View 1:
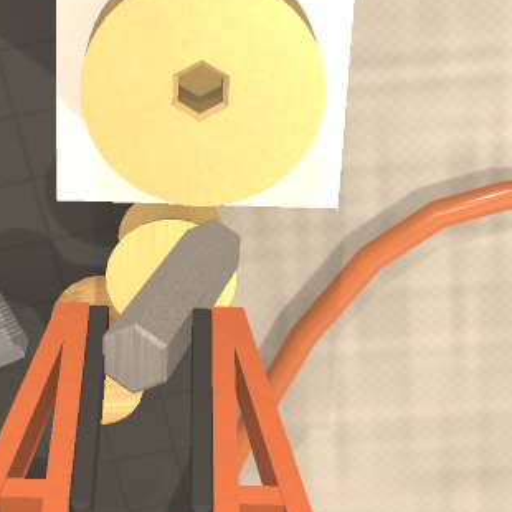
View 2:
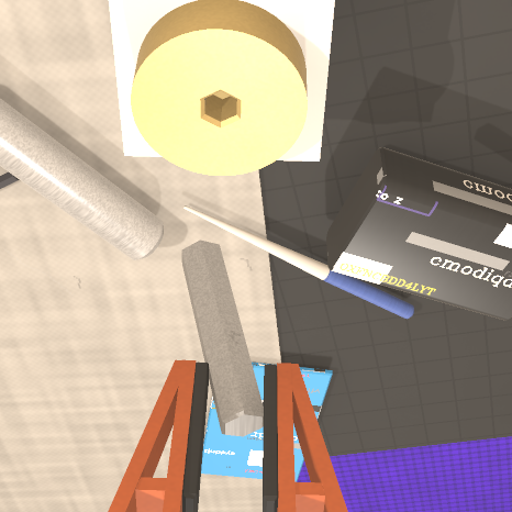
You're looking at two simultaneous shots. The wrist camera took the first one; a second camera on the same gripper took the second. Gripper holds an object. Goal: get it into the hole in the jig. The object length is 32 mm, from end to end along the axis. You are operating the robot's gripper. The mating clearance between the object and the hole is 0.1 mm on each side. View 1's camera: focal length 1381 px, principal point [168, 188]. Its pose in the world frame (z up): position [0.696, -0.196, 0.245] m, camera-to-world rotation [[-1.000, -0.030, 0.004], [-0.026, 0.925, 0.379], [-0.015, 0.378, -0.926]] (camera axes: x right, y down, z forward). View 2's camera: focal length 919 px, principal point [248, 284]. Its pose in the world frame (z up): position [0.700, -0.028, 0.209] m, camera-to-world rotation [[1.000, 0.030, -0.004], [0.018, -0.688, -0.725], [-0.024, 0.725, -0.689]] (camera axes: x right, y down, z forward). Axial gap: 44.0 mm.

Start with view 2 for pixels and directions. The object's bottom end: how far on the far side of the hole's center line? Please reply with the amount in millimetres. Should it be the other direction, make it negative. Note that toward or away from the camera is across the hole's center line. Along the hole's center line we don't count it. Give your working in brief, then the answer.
View 2: tip at [200, 252], hole at [220, 109]
View 1: tip at [213, 246], hole at [200, 91]
Let g be the gap along the axis, d the offset away from view 2's camera, and s the offset to the right in view 2
s ≈ -1.6 mm
In view 2 it looks 22.7 mm out along the axis: 0.58 g + 0.81 d + 0.01 s = 22.7
In view 1 it looks 17.4 mm out along the axis: 0.31 g - 0.94 d - 0.12 s = 17.4
Solving: g = 44.3 mm, d = -3.7 mm
=> -3.7

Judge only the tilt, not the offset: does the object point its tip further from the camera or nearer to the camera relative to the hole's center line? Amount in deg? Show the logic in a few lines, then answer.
If it were straight, the object would be seen about 45° from end-on
It's seen about 50° from end-on
Its rear end leans 50 - 45 = 5° further from the camera, so its tip points nearer to the camera
=> Nearer, 5°

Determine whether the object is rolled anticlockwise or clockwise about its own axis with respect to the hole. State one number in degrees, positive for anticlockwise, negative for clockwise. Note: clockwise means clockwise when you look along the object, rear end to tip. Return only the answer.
0

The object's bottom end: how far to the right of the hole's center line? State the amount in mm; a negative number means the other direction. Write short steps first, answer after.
Tip at [200, 252], hole at [220, 109]
Gap along the axis ≈ 44.0 mm
Pushed straight in, it lands at [213, 92]
Its miss has a component of 8.0 px to the left
Scale that way ≈ 5.16 px/mm
Offset = 8.0 / 5.16 = 1.6 mm
=> -1.6

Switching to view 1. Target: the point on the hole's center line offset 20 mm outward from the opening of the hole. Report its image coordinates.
[201, 140]

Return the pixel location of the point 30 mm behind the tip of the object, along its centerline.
[140, 351]

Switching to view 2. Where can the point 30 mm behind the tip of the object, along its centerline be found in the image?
[240, 412]

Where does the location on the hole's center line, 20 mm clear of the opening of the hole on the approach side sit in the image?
[215, 174]

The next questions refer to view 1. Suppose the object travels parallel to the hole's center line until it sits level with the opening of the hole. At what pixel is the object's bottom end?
[208, 116]

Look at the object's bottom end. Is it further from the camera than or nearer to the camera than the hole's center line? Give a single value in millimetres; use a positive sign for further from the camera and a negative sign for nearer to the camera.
3.8

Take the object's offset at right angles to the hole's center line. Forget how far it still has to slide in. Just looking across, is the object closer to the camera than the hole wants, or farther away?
farther away
